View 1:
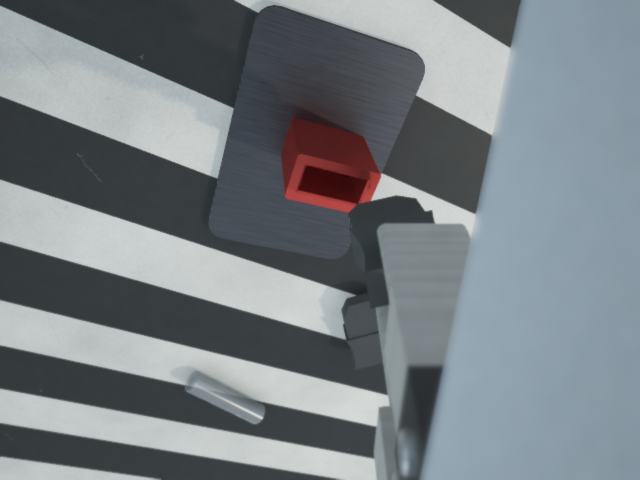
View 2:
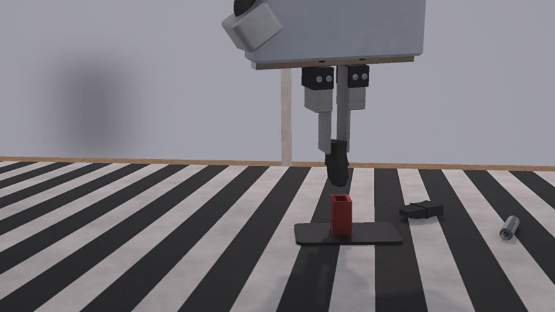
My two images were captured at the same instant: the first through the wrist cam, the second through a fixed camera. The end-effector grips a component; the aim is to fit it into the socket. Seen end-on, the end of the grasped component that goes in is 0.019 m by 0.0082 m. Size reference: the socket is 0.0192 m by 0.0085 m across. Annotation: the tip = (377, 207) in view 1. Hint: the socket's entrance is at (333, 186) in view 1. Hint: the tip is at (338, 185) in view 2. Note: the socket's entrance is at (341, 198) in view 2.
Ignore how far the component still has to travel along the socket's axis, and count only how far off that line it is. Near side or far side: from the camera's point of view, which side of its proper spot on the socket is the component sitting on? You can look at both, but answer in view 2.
Far side
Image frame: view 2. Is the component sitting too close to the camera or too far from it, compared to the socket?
Too far
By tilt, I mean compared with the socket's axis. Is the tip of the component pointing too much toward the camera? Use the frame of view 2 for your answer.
No
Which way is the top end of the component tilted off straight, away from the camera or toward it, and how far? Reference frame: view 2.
Toward the camera, 2.3 degrees
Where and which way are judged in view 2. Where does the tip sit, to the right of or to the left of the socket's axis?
left
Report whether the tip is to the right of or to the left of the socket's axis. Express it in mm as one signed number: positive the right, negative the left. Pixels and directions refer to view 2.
-1.9
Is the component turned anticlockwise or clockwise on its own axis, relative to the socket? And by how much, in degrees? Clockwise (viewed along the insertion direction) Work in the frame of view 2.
anticlockwise, 28.3°
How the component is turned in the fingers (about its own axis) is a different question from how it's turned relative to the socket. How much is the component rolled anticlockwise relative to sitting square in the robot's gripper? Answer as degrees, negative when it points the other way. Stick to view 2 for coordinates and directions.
10.3
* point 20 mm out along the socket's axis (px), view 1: (343, 223)
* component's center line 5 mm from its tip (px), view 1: (381, 214)
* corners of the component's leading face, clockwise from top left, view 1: (357, 203), (396, 195), (398, 210), (359, 219)
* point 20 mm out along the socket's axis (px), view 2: (341, 173)
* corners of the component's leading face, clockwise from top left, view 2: (332, 185), (337, 184), (345, 186), (340, 187)
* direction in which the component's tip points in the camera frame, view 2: [0.11, 0.98, 0.19]
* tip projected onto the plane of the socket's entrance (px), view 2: (338, 194)
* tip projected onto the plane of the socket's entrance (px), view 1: (372, 193)
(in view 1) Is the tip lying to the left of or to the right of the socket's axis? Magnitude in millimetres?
right, 10.4 mm
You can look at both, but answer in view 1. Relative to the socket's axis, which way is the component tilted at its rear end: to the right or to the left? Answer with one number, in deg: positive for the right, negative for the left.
2.3
